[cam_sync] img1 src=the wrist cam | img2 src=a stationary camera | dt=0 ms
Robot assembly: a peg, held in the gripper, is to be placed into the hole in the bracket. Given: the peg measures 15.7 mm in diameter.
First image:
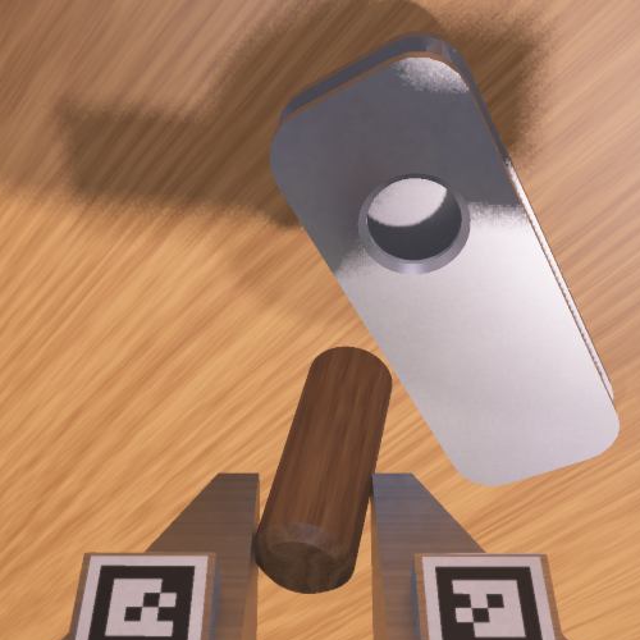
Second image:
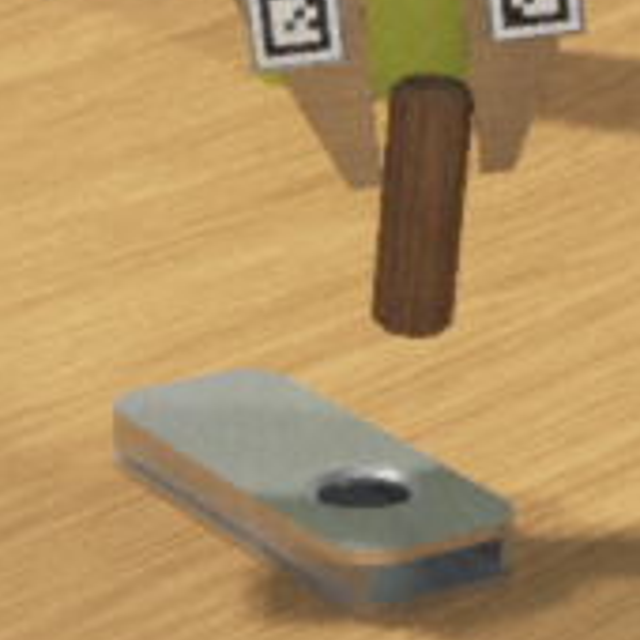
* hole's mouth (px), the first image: [413, 226]
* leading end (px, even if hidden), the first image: [351, 374]
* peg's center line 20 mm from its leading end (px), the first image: [332, 446]
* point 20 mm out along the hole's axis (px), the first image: [411, 283]
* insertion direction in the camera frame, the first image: [0.11, -0.69, 0.72]
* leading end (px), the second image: [411, 328]
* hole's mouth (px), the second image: [363, 487]
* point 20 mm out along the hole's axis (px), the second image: [362, 386]
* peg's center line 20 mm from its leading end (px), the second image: [420, 226]
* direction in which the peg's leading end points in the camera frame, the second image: [-0.06, 0.90, 0.44]
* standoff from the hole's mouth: 25 mm
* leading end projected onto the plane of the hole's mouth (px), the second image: [412, 454]
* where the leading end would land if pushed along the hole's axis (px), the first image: [360, 298]
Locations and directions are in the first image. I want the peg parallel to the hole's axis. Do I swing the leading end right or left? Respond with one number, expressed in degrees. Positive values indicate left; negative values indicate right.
5
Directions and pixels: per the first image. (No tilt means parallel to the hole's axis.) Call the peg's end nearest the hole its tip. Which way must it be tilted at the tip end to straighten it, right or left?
left
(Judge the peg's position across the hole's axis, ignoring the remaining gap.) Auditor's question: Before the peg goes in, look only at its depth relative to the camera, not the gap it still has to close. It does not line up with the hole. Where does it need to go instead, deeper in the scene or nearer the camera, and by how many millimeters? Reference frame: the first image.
Nearer the camera, 17 mm
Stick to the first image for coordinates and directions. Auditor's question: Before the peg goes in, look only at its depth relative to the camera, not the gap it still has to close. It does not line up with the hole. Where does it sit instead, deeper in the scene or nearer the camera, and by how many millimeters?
Deeper in the scene, 17 mm
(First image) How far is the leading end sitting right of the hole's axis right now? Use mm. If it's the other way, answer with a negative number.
-9
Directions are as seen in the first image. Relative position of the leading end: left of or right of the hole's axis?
left
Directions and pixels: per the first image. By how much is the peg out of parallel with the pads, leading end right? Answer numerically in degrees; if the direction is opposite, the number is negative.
11
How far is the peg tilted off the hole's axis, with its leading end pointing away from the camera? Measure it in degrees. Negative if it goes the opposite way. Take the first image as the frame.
0
